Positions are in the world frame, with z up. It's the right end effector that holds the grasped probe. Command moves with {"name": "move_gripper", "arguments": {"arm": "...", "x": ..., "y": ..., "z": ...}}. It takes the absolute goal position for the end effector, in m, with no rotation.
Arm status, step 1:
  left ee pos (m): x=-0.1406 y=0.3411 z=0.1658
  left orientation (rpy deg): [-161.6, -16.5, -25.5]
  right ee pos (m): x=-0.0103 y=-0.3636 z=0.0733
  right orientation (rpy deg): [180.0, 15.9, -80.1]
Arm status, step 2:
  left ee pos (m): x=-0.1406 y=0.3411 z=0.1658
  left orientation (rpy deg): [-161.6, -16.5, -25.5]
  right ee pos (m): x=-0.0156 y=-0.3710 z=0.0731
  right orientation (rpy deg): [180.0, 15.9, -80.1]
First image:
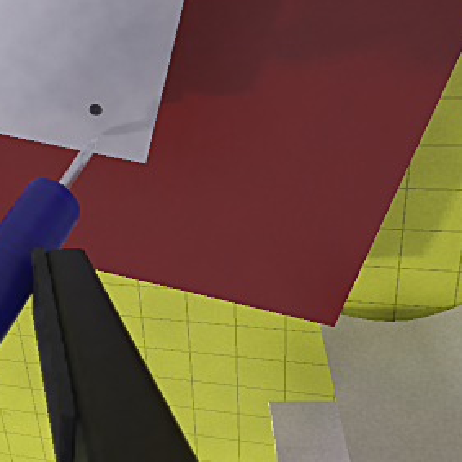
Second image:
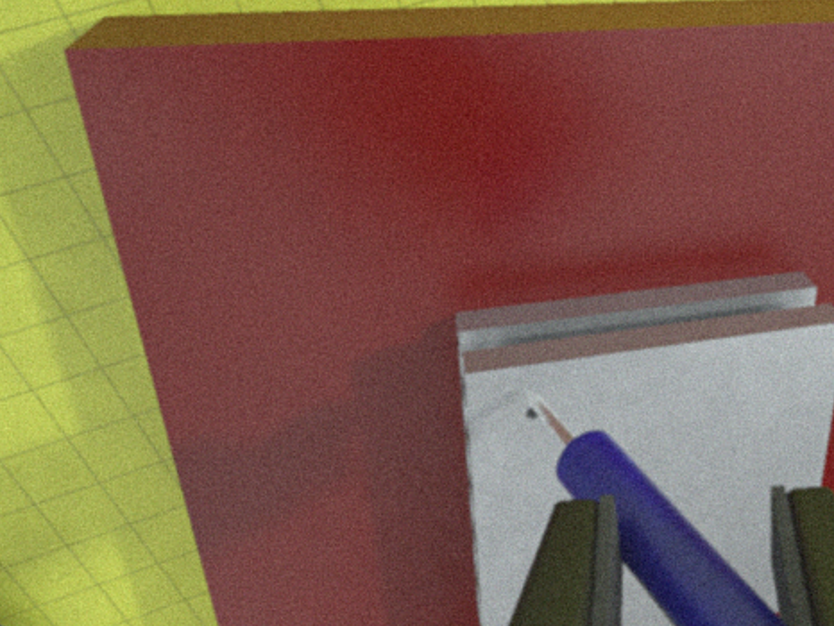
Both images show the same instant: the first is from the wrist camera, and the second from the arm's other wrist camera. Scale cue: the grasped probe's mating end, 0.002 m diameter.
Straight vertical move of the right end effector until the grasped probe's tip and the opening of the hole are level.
{"name": "move_gripper", "arguments": {"arm": "right", "x": -0.0156, "y": -0.3710, "z": 0.0722}}

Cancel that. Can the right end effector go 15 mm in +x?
{"name": "move_gripper", "arguments": {"arm": "right", "x": -0.0006, "y": -0.3710, "z": 0.0731}}
